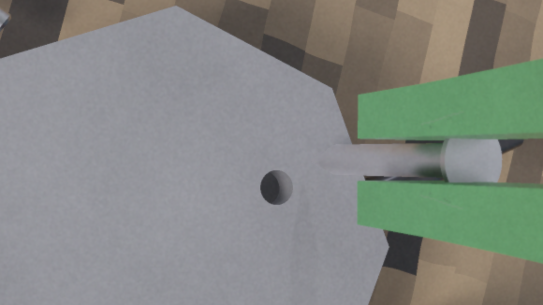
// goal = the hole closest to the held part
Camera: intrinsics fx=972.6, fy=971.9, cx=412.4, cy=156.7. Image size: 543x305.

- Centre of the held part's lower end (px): (311, 159)
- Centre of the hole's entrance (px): (276, 187)
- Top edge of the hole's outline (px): (275, 170)
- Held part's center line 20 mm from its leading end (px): (377, 160)
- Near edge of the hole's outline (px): (260, 189)
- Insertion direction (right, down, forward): [-0.50, 0.05, 0.86]
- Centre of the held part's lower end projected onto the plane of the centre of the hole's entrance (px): (305, 160)
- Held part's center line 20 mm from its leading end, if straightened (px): (360, 154)
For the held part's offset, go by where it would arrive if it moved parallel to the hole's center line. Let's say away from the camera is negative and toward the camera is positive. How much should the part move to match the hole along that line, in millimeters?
+6.2 mm
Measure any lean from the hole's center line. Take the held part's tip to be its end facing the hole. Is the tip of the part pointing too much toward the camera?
Yes
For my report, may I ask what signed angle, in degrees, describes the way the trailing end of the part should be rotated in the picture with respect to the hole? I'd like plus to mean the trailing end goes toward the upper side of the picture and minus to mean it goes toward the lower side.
+3°
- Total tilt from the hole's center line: 10 degrees
